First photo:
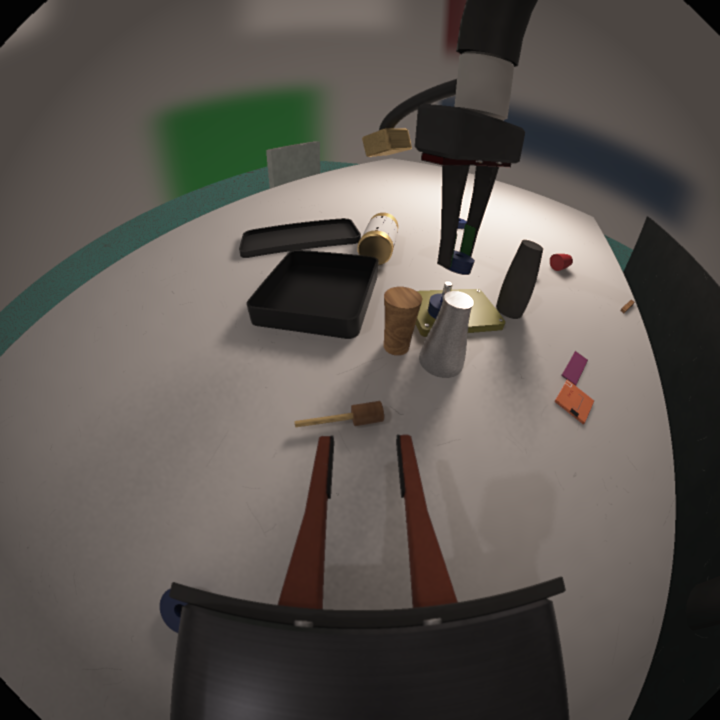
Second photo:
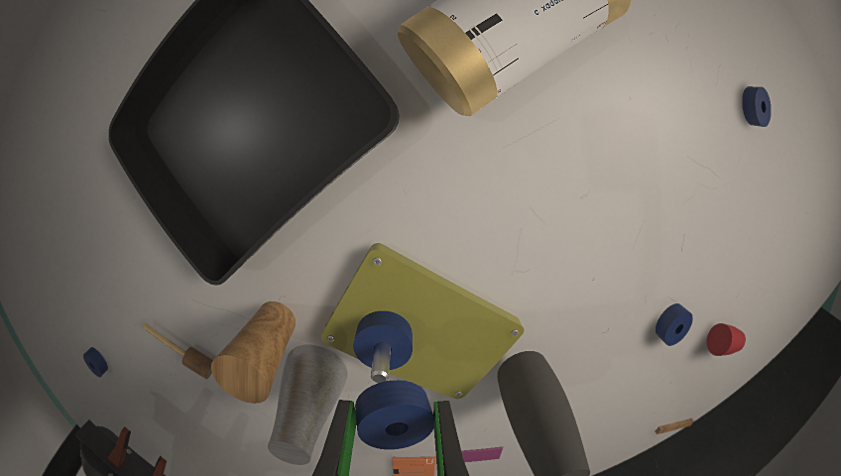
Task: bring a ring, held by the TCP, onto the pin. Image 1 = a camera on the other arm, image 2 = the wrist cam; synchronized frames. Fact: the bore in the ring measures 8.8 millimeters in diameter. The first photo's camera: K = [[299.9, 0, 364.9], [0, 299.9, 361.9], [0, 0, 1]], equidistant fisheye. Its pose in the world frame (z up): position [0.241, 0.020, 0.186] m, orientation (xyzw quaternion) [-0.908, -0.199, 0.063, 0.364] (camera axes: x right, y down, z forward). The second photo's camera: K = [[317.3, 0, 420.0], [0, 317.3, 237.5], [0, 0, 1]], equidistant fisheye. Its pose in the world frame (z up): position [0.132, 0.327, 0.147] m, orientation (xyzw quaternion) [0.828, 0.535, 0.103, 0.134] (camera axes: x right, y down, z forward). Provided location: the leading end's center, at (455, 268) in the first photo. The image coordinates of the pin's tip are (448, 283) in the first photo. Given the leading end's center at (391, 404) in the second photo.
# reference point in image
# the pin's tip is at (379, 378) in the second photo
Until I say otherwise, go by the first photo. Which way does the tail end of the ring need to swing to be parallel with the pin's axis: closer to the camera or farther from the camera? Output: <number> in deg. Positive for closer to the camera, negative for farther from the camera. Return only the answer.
9
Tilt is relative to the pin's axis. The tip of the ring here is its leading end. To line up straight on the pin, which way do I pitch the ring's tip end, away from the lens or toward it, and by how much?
Away from the lens, 9°
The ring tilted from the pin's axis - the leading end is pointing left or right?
Left
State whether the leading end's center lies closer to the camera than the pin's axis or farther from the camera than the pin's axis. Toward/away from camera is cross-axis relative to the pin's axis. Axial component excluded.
Farther
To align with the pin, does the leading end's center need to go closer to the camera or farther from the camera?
Closer
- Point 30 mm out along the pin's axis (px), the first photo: (454, 255)
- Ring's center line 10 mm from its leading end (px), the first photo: (458, 258)
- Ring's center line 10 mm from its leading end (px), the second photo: (395, 423)
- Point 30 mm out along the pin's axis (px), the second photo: (373, 432)
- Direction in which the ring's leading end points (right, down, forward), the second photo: [-0.21, -0.33, 0.92]
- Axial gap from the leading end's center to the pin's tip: 15.2 mm
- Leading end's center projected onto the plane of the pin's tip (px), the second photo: (393, 379)
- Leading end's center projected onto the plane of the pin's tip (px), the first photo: (452, 281)
